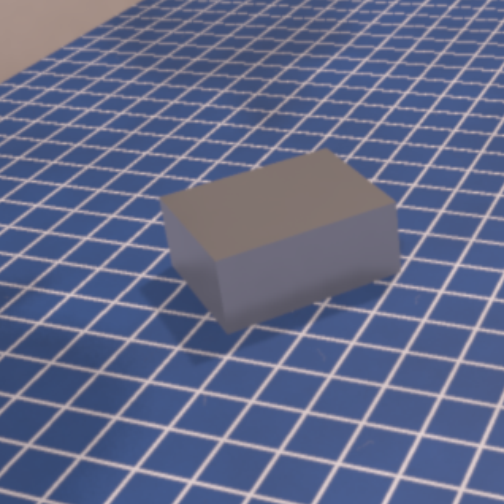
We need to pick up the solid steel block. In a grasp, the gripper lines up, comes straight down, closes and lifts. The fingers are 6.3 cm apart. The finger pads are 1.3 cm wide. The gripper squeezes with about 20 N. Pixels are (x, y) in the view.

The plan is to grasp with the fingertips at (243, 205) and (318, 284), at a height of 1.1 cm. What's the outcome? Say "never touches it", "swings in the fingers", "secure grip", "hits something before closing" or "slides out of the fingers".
secure grip
